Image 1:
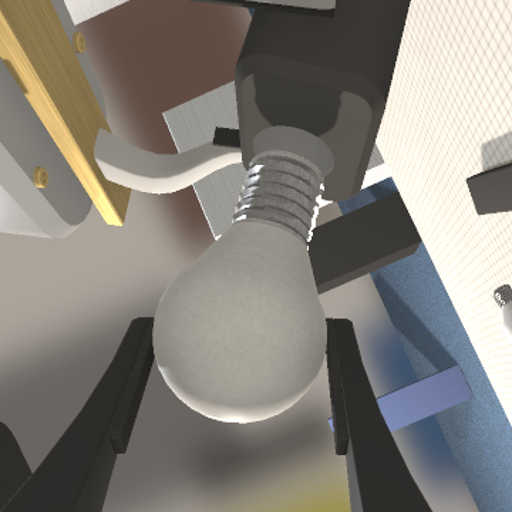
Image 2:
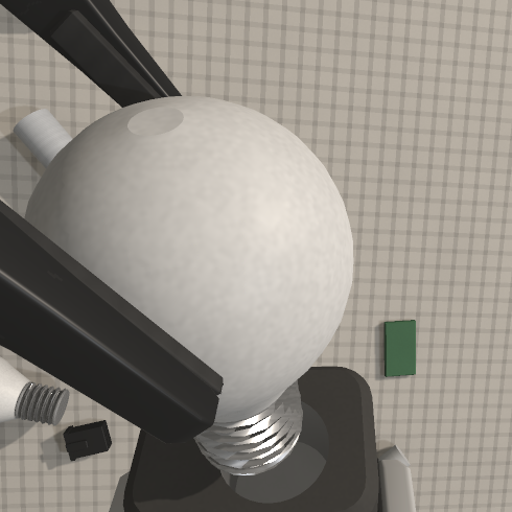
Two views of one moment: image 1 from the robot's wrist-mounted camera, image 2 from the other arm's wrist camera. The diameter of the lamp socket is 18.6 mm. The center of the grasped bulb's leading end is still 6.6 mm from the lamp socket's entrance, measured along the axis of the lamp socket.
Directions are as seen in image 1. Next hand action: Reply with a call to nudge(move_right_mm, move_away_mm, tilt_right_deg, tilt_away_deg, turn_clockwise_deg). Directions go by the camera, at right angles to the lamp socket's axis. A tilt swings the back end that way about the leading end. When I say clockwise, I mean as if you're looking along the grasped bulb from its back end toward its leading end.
nudge(0.1, 2.8, 0, 0, 0)

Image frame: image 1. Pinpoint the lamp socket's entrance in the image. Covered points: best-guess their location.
[293, 155]

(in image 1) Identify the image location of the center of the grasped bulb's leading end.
[287, 173]

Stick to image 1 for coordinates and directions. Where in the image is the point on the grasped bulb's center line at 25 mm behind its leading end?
[257, 279]

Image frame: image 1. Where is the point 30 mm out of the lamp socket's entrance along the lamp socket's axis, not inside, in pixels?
[258, 277]

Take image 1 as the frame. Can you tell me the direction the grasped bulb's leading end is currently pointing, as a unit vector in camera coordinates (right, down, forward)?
[0.25, -0.93, 0.26]

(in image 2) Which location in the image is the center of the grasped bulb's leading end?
[250, 425]

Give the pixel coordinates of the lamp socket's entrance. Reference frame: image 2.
[273, 445]

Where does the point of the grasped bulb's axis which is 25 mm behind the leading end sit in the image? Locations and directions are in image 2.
[220, 328]

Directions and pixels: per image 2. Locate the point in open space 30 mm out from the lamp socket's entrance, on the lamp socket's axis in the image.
[244, 336]

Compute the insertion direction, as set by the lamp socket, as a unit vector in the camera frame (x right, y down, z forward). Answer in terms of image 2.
[0.04, 0.70, 0.71]

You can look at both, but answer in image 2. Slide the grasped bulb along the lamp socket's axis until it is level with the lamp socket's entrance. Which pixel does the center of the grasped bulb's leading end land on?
[256, 444]

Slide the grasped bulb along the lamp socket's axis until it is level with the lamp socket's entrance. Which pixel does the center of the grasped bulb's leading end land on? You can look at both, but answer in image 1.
[295, 147]
